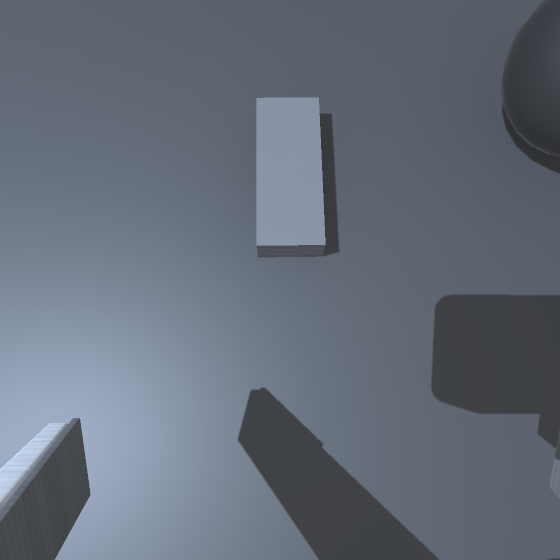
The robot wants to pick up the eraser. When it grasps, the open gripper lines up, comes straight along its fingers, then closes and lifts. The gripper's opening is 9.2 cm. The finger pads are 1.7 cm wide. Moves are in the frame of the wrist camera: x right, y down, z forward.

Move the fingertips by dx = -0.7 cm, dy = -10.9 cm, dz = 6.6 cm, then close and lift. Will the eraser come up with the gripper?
No.

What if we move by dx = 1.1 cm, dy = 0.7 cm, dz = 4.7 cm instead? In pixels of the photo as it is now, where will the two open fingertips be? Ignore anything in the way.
(191, 418) and (495, 414)
